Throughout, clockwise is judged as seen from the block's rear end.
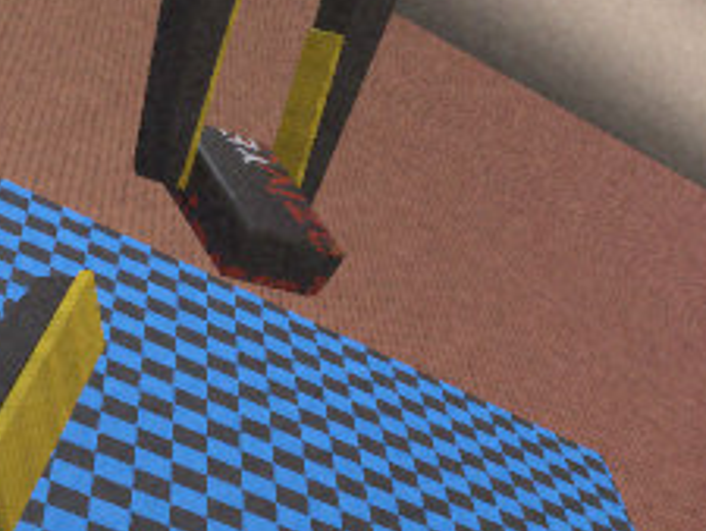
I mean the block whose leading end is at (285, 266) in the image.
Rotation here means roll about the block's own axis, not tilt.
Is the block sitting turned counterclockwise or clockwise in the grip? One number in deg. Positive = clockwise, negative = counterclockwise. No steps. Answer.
-1
